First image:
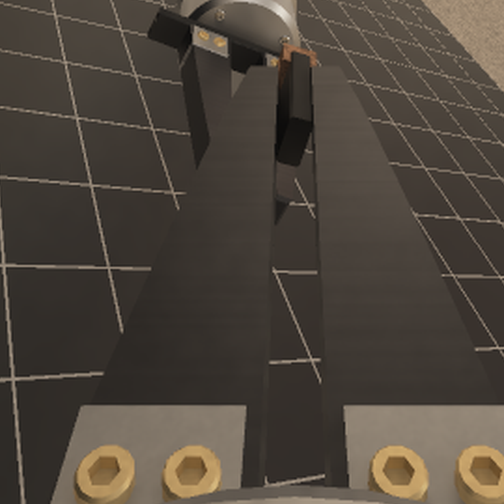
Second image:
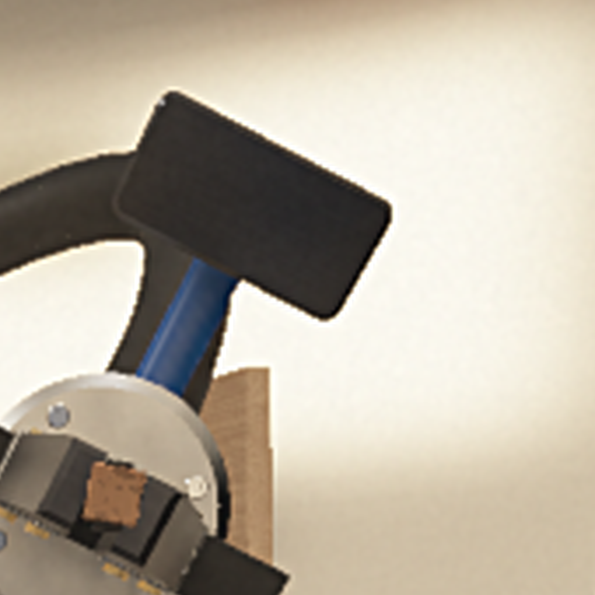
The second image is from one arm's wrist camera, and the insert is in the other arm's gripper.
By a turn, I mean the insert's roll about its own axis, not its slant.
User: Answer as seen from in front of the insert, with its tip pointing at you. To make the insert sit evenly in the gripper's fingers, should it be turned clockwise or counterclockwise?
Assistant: clockwise
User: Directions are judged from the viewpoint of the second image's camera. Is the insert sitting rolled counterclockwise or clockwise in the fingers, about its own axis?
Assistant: counterclockwise
